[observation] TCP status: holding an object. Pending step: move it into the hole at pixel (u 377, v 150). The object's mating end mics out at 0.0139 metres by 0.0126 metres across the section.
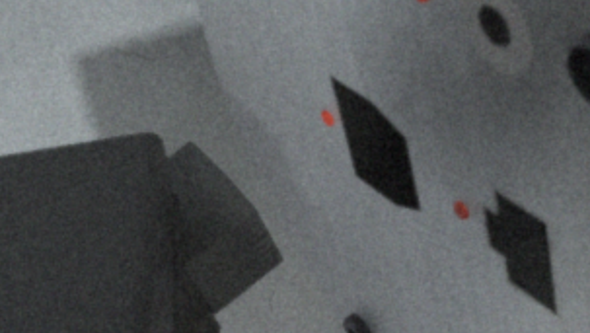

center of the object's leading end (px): [241, 205]
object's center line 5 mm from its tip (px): [206, 232]
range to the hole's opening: 13.2 cm
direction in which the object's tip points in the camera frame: [0.78, -0.62, 0.05]
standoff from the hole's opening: 13.6 mm
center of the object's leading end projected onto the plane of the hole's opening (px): [337, 146]
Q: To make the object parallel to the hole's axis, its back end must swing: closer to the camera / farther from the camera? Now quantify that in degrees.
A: 7.3° closer
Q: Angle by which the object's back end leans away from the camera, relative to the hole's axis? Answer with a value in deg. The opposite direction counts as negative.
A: 7.3
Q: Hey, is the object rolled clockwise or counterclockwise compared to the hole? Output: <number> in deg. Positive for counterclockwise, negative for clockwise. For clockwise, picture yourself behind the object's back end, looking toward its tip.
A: -6.3
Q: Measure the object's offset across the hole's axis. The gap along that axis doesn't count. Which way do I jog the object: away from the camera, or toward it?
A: toward
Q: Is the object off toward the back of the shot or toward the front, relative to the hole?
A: Toward the back
